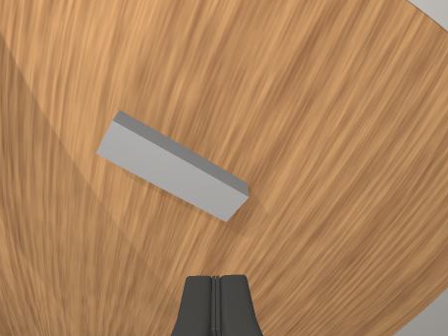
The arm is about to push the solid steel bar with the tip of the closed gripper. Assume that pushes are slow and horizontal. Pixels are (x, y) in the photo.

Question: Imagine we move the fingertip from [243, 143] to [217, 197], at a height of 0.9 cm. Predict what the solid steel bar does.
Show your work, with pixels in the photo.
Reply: In the photo, it goes mostly down.
The center of mass is at [174, 168].
The push's line passes right of the center of mass.
Pushing down, right of the center of mass, turns it clockwise.
Answer: It slides, and turns clockwise by about 30° (seen from above).
